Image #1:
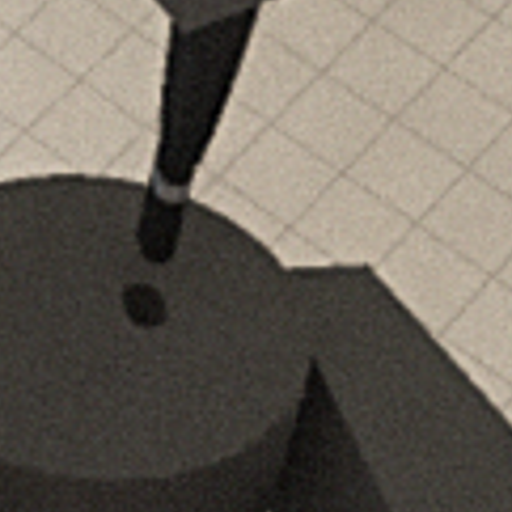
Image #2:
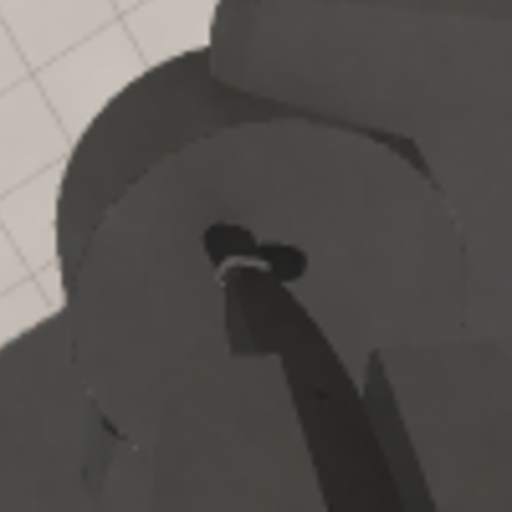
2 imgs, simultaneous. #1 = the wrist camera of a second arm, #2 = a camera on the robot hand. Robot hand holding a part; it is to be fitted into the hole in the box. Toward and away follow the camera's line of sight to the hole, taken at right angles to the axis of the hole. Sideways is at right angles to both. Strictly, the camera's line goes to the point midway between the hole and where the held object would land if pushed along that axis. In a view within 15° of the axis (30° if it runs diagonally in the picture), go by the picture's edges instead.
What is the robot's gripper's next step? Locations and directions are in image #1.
Swing the part's tail end 2° left and 2° away from the camera, pivoting on its leading end. Twist it 2° clockwise, as seen from its tail end. Shift the part 4.7 mm toward the camera. Then push it straight in.
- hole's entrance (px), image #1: [144, 305]
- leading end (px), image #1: [154, 245]
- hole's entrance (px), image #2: [278, 262]
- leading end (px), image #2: [228, 239]
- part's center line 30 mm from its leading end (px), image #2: [317, 433]
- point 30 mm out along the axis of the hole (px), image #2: [348, 464]
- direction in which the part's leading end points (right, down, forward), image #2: [-0.06, -0.52, 0.85]
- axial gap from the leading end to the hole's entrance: 1.3 mm
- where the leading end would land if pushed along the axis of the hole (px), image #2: [226, 231]
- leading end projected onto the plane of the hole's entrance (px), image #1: [151, 259]
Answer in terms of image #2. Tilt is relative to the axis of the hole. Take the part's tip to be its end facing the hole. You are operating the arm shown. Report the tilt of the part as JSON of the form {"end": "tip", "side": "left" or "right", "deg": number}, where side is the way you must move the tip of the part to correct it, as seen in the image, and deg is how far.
{"end": "tip", "side": "right", "deg": 3}
